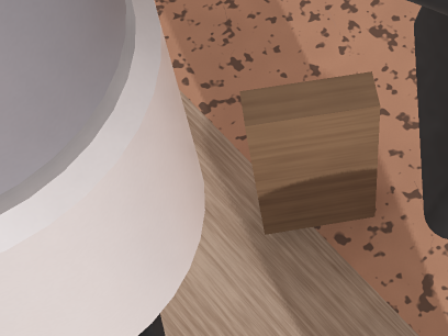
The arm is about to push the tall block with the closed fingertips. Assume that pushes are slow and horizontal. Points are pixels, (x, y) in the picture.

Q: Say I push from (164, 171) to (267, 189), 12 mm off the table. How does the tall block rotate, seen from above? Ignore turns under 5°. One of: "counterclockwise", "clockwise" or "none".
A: none
